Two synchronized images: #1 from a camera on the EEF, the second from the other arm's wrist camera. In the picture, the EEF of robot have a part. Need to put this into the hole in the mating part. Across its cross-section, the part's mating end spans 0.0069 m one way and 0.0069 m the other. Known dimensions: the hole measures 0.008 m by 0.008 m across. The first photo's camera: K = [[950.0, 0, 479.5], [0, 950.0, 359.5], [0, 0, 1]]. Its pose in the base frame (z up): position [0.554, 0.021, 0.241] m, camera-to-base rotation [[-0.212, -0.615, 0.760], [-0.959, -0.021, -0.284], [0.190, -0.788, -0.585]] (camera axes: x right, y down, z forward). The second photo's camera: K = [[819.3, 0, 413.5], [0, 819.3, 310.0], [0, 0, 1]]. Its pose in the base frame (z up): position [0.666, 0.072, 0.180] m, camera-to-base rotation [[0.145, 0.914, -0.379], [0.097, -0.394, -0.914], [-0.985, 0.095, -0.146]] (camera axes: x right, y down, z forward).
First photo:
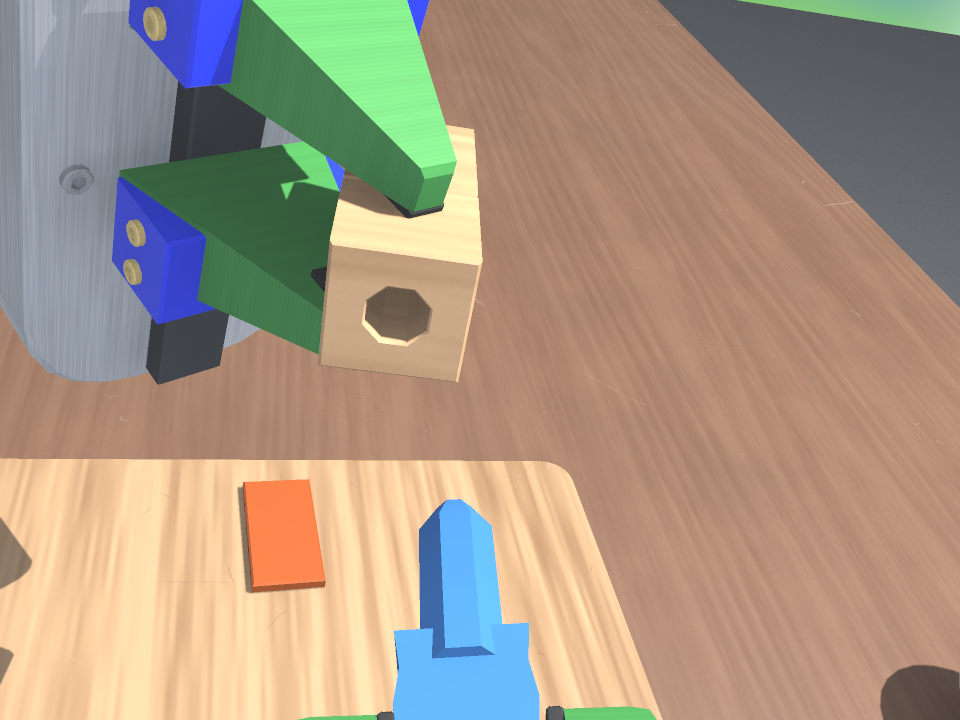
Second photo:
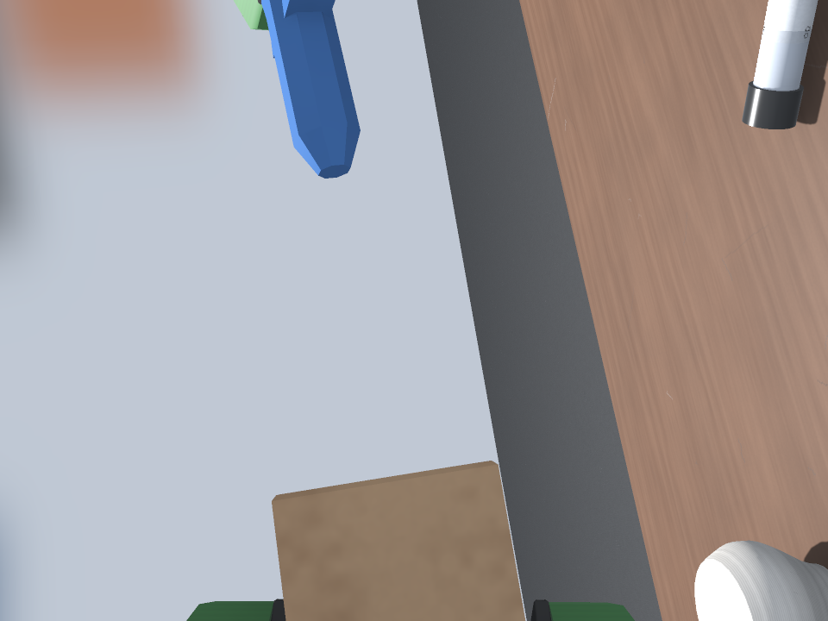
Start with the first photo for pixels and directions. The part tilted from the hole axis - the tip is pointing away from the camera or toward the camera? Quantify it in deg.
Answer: Away, 4°

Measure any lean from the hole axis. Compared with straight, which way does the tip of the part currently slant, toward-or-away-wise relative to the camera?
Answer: Away from the camera

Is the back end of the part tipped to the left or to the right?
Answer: right

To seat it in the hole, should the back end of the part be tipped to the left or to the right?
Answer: left

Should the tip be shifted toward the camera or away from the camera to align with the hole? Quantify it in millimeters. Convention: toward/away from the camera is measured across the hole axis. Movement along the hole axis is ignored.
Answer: Toward, 1.9 mm
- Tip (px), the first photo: (454, 512)
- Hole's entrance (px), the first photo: (397, 316)
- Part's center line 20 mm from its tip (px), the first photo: (464, 674)
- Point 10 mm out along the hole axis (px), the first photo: (393, 362)
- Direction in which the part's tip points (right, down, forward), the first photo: [-0.06, -0.52, 0.85]
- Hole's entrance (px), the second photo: (375, 478)
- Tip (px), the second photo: (334, 171)
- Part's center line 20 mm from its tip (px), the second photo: (298, 8)
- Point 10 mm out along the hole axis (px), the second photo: (360, 371)
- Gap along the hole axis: 32.8 mm
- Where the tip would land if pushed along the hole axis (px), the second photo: (379, 478)
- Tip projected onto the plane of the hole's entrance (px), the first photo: (452, 331)

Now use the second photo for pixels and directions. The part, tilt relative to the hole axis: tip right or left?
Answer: Right

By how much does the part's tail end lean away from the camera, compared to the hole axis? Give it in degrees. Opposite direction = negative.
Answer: 1

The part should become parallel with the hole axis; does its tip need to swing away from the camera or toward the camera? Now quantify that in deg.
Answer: Away, 1°
